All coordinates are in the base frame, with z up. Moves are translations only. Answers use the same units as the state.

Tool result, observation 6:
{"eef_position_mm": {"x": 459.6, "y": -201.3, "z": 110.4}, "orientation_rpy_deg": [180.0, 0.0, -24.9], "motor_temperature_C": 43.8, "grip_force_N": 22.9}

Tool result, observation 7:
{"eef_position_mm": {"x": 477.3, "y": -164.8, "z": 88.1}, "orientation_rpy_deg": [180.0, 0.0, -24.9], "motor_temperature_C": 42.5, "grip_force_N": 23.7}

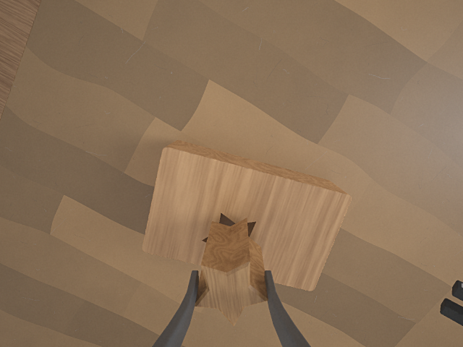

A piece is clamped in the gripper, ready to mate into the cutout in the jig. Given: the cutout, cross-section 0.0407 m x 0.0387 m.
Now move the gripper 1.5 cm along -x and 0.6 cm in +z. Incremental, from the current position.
{"x": -15.0, "y": 0.0, "z": 6.0}
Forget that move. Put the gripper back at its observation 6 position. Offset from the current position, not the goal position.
{"x": -17.7, "y": -36.5, "z": 22.3}
